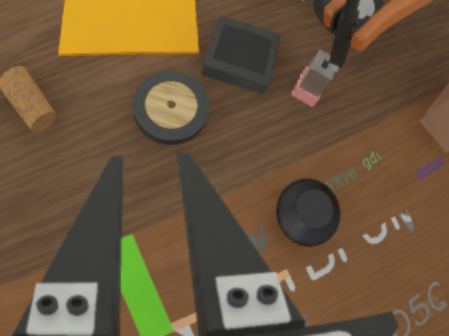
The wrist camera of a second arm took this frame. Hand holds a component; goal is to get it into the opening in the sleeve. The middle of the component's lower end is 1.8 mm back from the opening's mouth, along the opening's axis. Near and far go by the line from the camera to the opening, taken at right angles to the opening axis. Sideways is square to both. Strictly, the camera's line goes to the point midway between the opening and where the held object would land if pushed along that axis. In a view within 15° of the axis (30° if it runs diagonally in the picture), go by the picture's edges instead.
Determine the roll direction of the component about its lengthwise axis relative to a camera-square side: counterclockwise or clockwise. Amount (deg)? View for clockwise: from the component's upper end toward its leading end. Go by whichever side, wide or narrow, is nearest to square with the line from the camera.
Unclear from this view: probably between 31.0° clockwise and 14.0° counterclockwise. I'd look again from closer, or from another side.
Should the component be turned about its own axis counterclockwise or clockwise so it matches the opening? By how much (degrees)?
Unclear from this view: somewhere between 21.0° clockwise and 24.0° counterclockwise. A closer look or another angle would help.
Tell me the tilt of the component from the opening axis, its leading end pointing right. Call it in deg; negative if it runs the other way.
11.2
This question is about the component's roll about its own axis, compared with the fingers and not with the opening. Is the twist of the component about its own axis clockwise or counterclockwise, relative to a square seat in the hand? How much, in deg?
Unclear from this view: probably between 2.0° counterclockwise and 47.0° counterclockwise. A closer look or another angle would help.
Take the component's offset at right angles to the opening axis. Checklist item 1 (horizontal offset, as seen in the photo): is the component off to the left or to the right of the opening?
Right
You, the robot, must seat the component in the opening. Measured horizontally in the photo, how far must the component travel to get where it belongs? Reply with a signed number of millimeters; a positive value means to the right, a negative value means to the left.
-6 mm
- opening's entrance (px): (325, 64)
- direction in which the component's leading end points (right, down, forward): [0.24, 0.31, 0.92]
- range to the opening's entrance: 26.9 cm
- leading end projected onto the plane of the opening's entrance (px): (334, 69)
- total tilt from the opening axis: 14.4°
